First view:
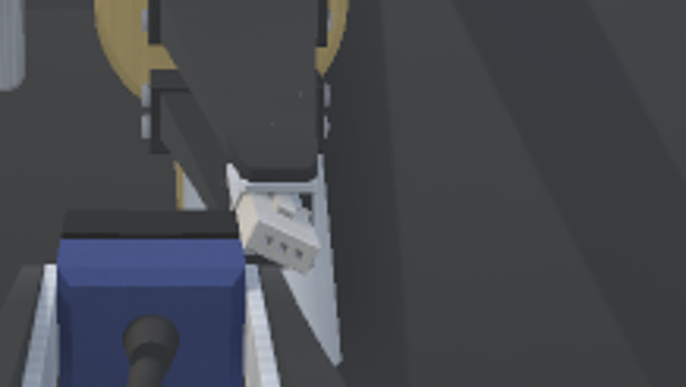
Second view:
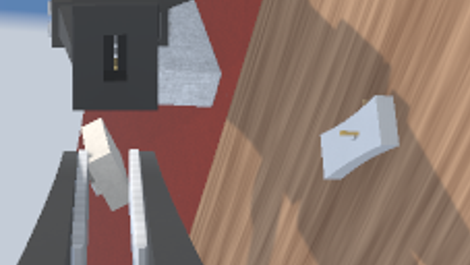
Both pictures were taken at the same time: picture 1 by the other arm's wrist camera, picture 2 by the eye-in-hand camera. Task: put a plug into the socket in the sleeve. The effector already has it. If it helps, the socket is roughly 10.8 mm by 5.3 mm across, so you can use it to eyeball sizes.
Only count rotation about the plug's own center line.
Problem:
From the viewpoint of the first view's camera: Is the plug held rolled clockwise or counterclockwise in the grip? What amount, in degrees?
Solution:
Clockwise, 26°
